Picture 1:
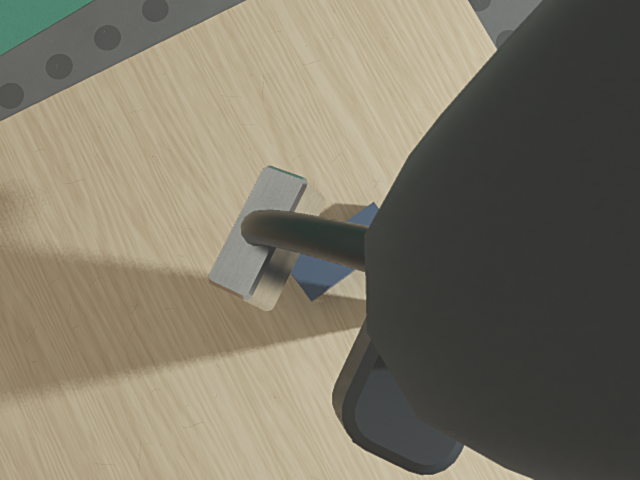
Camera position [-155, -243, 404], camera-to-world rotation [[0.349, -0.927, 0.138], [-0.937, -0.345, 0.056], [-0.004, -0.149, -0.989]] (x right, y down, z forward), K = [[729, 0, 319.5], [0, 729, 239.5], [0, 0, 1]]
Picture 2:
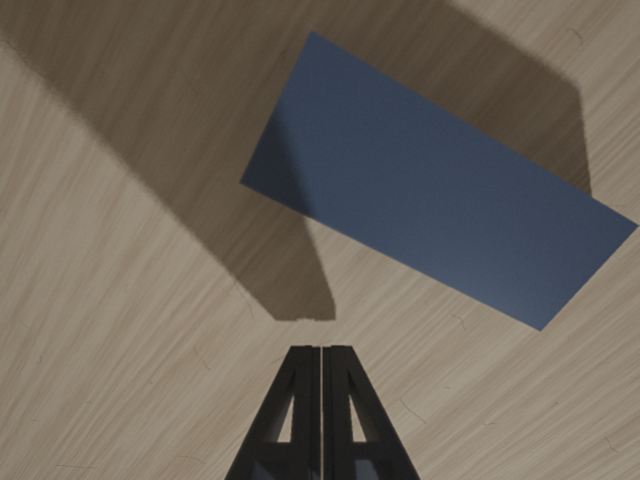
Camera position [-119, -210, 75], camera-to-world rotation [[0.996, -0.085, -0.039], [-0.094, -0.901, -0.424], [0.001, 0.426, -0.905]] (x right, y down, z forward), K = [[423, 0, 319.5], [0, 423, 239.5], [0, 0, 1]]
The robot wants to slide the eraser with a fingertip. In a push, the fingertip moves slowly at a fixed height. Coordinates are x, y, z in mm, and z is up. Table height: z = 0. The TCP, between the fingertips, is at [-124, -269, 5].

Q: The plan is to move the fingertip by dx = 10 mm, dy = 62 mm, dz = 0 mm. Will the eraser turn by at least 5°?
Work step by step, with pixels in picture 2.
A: The push goes from [321, 352] to [347, 16].
In picture 2, it goes mostly up.
The center of mass is at [433, 191].
The push's line passes left of the center of mass.
Pushing up, left of the center of mass, turns it clockwise.
Answer: Yes
